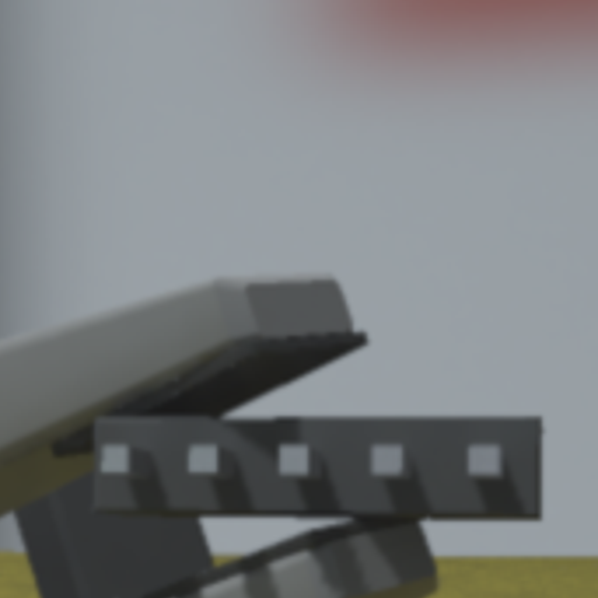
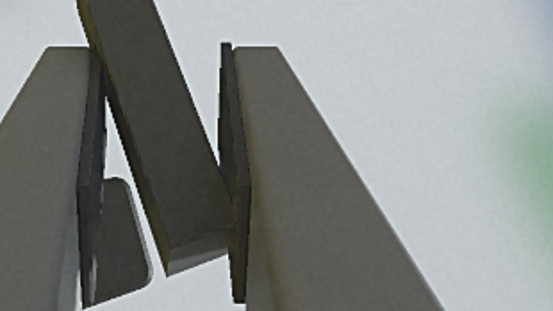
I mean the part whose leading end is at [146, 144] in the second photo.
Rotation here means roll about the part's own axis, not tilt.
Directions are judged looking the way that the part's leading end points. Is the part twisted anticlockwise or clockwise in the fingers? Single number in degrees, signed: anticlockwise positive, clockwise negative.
19.5
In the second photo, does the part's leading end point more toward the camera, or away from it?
Away
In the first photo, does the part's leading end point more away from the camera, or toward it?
Toward
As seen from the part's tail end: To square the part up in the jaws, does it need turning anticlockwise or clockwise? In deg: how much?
Clockwise, 19.5°
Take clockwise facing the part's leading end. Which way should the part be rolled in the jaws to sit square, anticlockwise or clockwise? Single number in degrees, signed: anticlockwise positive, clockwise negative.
19.5
